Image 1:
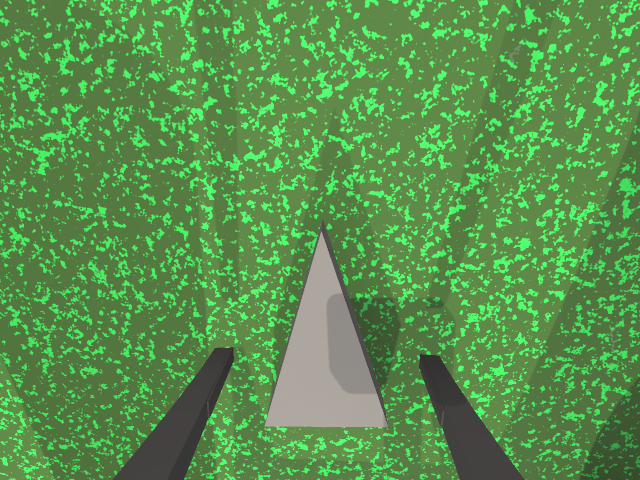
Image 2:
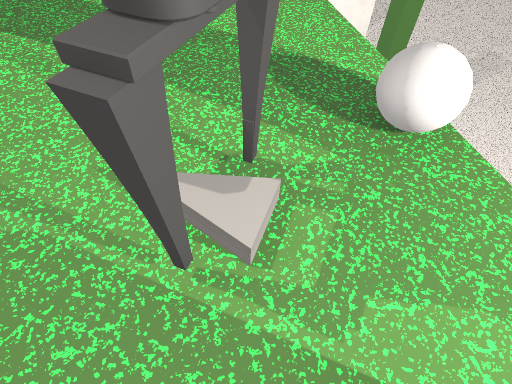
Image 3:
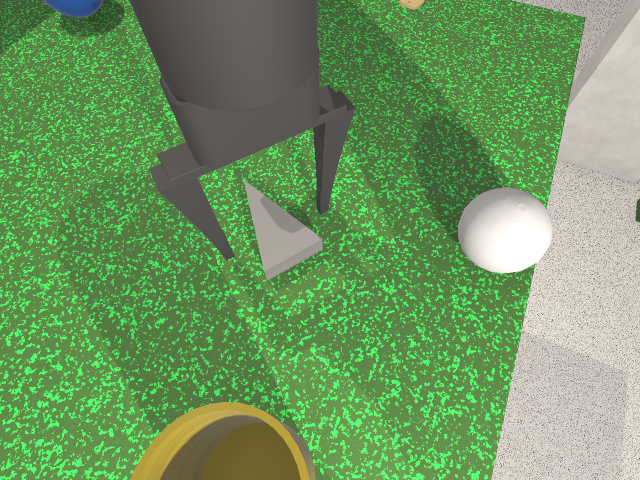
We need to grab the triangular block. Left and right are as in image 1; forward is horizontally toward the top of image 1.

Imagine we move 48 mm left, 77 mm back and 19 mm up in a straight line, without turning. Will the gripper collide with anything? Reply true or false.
true
